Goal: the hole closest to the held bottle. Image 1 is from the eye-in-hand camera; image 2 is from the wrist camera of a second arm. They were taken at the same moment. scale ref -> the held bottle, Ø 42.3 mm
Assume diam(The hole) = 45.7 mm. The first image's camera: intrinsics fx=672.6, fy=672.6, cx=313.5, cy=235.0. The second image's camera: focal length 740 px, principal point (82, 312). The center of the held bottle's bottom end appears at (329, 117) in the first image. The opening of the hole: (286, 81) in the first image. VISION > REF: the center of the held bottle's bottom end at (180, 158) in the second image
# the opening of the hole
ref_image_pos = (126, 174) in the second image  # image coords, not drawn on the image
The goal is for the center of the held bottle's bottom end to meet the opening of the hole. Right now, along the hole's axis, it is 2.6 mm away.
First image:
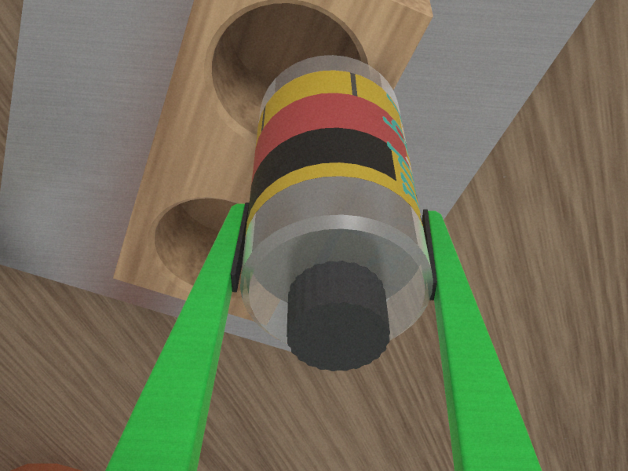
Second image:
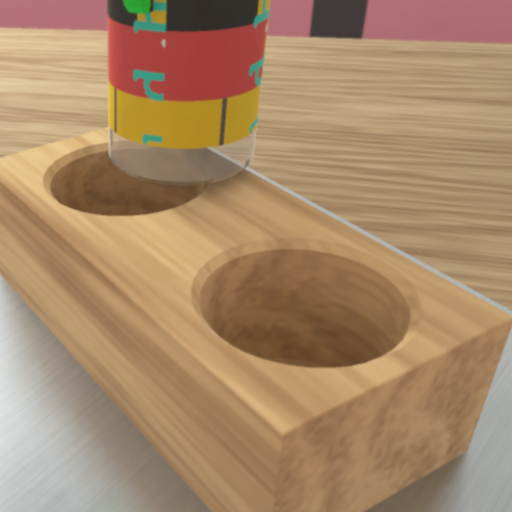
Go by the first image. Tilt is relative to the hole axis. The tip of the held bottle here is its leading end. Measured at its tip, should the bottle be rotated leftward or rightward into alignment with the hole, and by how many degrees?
Rightward, 3.0°
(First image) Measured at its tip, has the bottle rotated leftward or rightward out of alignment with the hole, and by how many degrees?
Leftward, 3.0°
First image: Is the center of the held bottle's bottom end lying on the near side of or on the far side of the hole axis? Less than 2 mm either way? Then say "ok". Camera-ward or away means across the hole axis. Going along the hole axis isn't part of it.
far side
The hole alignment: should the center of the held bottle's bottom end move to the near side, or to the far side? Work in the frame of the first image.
near side
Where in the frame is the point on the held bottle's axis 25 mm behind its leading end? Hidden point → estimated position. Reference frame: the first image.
(331, 163)
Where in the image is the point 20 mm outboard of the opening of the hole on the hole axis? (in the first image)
(280, 114)
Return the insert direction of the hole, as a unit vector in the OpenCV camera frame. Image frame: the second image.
[0.06, 0.80, 0.59]
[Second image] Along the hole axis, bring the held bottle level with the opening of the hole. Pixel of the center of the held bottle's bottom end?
(180, 166)
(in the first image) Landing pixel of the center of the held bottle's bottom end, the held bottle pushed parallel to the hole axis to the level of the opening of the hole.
(329, 112)
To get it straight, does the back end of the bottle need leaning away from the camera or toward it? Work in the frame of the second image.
Toward the camera
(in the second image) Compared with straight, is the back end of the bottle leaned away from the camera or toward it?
Away from the camera
